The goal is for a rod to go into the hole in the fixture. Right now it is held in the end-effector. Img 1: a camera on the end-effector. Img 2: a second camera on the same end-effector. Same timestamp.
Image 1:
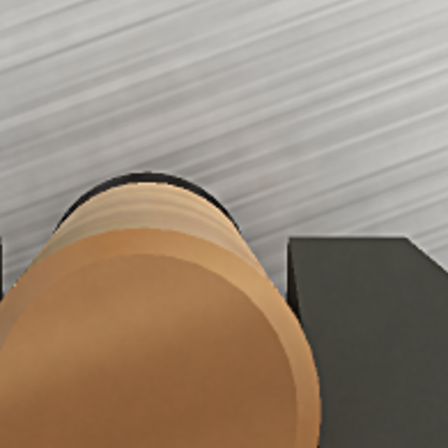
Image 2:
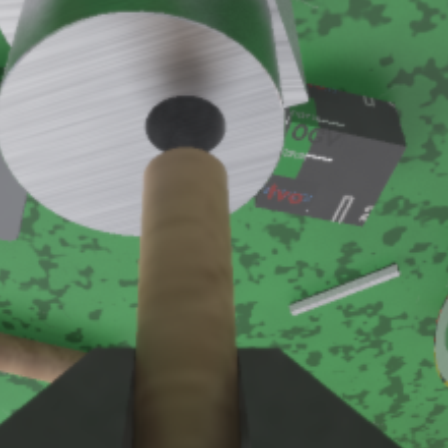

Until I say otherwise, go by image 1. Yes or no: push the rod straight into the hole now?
Yes. It's lined up and straight, so push it straight in.
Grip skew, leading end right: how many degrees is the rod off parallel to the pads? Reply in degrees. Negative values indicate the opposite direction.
0
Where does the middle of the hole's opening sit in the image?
(147, 278)
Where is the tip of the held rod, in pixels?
(147, 293)
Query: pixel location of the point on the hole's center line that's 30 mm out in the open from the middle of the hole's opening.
(147, 319)
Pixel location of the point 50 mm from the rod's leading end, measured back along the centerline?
(143, 393)
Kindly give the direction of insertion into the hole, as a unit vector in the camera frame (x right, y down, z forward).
[0.00, 0.13, 0.99]
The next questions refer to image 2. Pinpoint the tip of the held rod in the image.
(185, 175)
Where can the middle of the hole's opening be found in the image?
(185, 127)
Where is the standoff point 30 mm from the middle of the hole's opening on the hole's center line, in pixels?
(185, 270)
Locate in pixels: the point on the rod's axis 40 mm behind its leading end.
(186, 404)
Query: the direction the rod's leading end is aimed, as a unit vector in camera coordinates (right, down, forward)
[0.00, -0.69, 0.72]
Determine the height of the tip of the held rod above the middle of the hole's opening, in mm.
11.4 mm
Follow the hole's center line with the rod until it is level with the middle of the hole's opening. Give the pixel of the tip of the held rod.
(185, 126)
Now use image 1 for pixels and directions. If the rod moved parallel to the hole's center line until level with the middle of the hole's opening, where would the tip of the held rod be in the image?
(147, 279)
